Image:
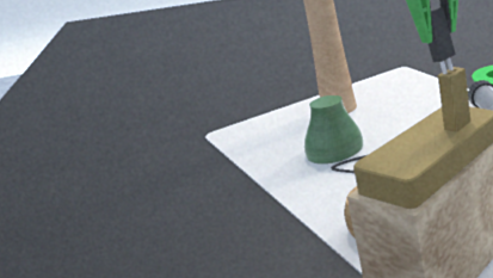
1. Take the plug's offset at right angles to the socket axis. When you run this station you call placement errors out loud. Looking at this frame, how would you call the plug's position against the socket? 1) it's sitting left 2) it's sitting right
1
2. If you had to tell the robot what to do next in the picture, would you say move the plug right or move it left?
I'd say move it right.
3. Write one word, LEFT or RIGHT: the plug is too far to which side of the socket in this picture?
LEFT
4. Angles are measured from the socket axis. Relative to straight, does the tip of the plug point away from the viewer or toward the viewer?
toward
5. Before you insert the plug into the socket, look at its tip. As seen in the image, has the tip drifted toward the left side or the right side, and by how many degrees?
The right side, 8 degrees
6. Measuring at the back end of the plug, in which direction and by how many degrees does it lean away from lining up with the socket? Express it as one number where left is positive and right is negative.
+8°
